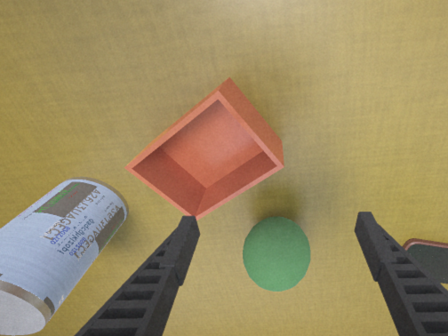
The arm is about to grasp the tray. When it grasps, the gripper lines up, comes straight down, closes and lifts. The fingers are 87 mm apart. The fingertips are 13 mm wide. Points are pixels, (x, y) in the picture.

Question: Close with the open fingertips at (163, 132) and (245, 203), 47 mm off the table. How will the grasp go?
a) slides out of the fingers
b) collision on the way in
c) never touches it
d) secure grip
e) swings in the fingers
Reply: c
